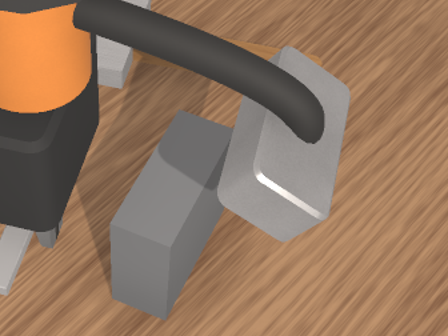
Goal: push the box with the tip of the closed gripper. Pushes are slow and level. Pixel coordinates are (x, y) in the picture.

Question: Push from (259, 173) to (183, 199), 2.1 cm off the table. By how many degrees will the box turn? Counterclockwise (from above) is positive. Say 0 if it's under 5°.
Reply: 30
